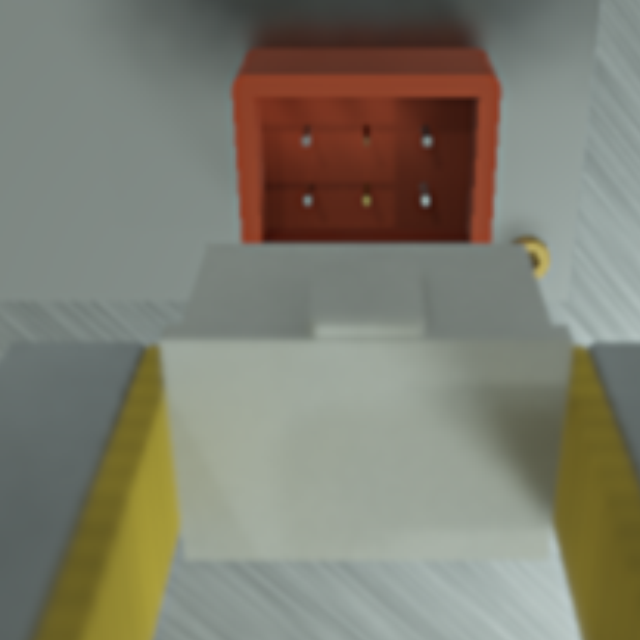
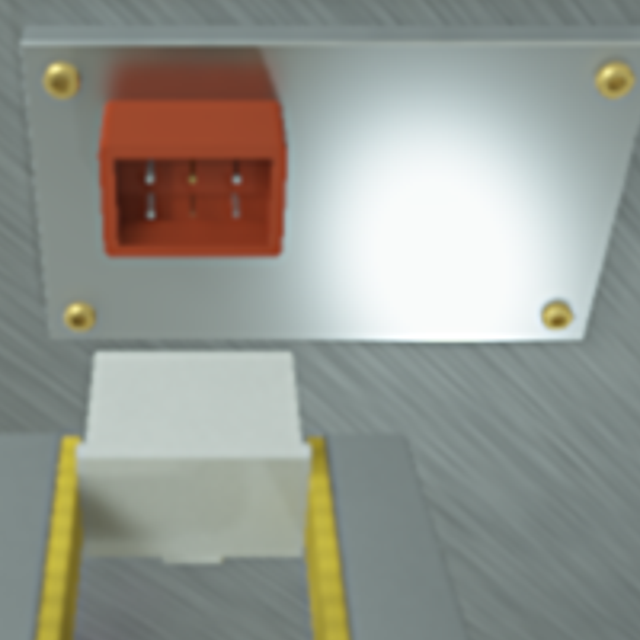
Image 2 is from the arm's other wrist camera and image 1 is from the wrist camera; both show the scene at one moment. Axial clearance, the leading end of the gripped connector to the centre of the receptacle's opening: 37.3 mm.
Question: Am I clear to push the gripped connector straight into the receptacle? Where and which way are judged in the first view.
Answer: Yes. It's lined up and straight, so guide it straight in.

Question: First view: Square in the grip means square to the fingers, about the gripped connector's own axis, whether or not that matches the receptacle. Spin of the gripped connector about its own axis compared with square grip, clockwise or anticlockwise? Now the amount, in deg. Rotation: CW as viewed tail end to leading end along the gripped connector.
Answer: 0 degrees
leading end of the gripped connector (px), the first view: (366, 341)
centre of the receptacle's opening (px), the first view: (366, 175)
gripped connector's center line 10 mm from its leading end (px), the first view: (366, 411)
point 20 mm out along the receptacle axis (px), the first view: (366, 250)
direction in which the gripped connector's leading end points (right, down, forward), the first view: [0.00, -0.54, 0.84]
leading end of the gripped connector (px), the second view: (193, 397)
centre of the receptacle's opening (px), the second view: (193, 203)
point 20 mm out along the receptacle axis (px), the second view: (193, 297)
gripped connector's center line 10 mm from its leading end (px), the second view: (193, 467)
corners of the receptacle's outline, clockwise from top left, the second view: (113, 158), (273, 158), (268, 246), (117, 246)
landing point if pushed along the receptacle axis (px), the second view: (193, 203)
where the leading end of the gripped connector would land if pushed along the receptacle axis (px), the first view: (366, 175)

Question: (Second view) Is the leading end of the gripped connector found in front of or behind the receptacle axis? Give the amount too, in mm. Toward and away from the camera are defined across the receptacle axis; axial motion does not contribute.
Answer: 0.0 mm
